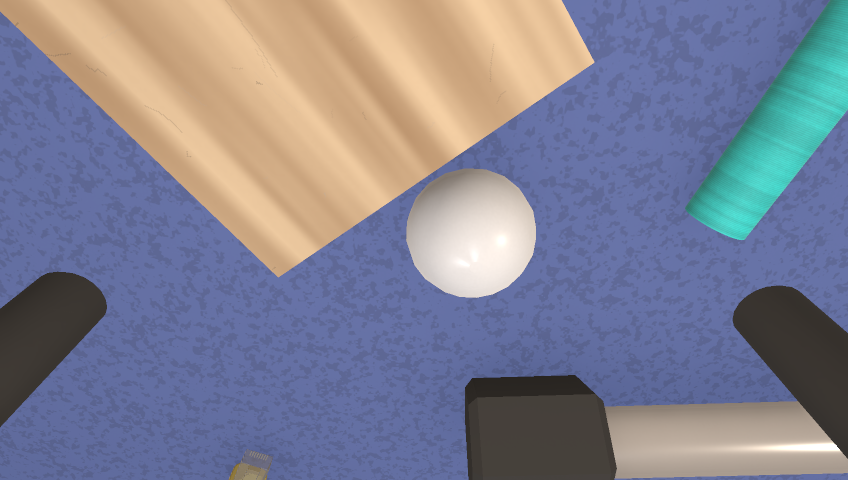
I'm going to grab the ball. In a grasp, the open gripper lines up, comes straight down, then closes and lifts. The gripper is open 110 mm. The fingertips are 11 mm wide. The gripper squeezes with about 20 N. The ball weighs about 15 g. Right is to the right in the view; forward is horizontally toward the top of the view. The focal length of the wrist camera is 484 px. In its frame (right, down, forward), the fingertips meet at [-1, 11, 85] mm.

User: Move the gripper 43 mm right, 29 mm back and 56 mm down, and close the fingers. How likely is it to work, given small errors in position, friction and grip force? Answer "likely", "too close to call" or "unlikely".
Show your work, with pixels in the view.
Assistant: Open fingertips: [384, 268] and [743, 275]
Their height above the table: 14 mm
Way in: clear.
The fingers overlap it by 19 mm from their tips.
They only catch its edge, so the first finger pushes it aside.
Answer: unlikely

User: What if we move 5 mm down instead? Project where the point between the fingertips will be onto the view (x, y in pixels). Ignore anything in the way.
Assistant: [421, 290]

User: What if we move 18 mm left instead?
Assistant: [320, 304]
